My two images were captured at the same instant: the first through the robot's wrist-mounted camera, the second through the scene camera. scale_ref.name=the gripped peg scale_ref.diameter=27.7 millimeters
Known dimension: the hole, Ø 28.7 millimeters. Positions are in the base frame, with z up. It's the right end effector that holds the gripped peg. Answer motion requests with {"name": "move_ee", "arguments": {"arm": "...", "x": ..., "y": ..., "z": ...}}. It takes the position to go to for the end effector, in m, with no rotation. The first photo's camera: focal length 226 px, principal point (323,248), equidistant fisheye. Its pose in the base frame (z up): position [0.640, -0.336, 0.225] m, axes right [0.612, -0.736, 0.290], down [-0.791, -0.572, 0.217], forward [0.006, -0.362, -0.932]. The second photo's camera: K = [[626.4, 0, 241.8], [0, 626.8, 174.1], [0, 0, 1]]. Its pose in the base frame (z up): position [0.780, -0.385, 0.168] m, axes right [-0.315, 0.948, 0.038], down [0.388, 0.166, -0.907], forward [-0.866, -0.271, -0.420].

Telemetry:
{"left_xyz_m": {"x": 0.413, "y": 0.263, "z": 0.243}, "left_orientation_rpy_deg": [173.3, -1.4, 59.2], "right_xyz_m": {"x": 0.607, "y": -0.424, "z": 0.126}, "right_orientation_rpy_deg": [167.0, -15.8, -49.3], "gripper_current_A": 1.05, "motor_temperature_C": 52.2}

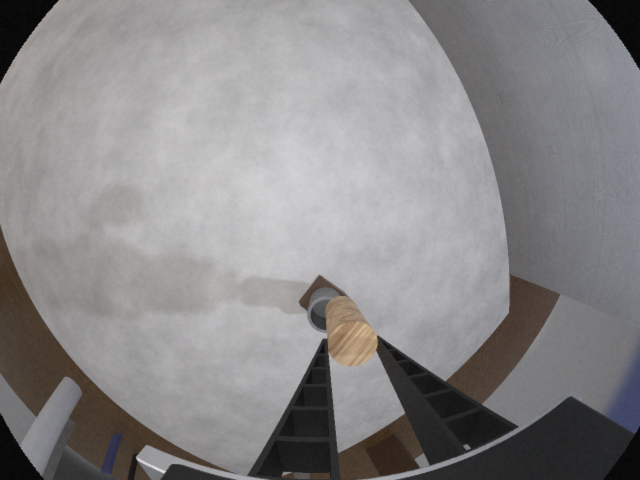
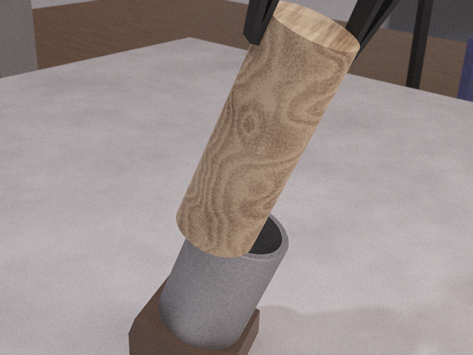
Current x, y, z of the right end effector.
{"x": 0.607, "y": -0.424, "z": 0.126}

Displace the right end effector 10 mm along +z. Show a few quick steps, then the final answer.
Now at {"x": 0.607, "y": -0.424, "z": 0.126}
Move by {"x": 0.000, "y": 0.000, "z": 0.010}
x: 0.607 + 0.000 = 0.607
y: -0.424 + 0.000 = -0.424
z: 0.126 + 0.010 = 0.136
=> {"name": "move_ee", "arguments": {"arm": "right", "x": 0.607, "y": -0.424, "z": 0.136}}
